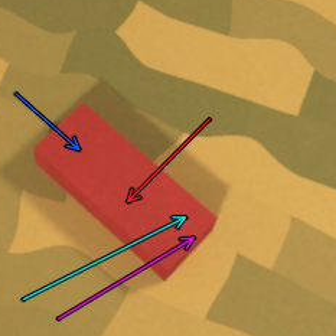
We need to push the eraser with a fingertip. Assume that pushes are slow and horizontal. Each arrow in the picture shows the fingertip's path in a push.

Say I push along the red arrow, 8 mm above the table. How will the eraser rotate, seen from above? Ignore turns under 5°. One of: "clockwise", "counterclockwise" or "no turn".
clockwise
